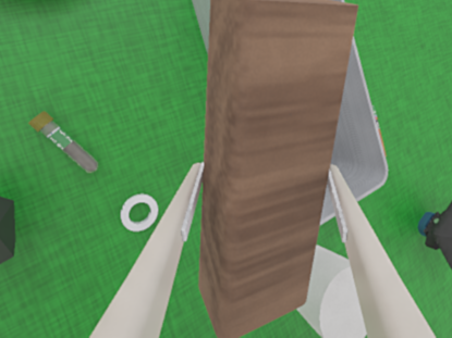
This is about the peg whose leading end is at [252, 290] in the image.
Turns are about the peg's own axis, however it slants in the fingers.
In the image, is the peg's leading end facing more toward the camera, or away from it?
away

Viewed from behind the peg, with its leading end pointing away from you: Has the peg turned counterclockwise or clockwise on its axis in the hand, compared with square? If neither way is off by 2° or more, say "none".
counterclockwise

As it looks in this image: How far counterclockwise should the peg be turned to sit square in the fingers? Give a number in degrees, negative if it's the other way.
-28

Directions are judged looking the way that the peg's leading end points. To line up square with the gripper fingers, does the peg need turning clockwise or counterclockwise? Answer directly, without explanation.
clockwise
